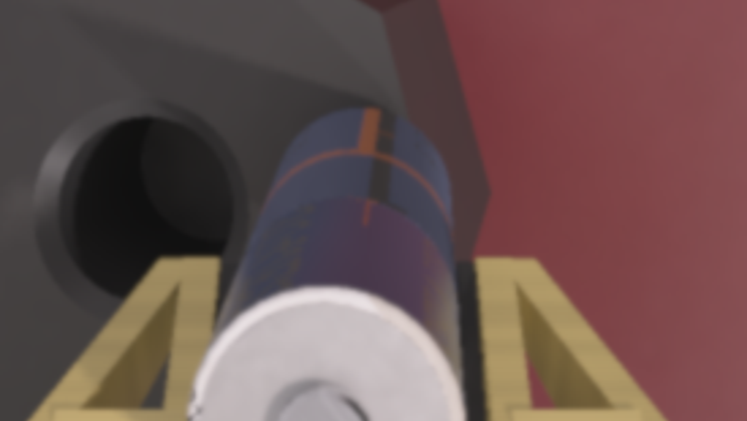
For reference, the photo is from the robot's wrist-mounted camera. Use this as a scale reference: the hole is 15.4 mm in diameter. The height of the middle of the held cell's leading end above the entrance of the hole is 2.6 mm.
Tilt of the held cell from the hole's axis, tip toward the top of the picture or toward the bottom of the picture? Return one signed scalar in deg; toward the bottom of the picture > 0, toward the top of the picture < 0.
-4.3

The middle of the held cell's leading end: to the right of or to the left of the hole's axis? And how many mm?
Right, 19.2 mm

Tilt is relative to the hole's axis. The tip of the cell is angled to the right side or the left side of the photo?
It is angled to the left side.

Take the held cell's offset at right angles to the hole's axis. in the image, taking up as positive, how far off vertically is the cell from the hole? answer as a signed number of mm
+2.1 mm

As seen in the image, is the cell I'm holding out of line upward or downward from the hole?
upward
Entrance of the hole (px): (140, 211)
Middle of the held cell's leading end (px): (362, 196)
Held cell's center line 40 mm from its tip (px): (335, 365)
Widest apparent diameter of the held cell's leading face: 179 px
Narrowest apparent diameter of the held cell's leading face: 174 px
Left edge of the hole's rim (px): (51, 209)
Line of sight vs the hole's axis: 17.4 degrees
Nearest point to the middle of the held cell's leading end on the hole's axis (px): (132, 217)
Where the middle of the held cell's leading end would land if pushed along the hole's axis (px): (366, 191)
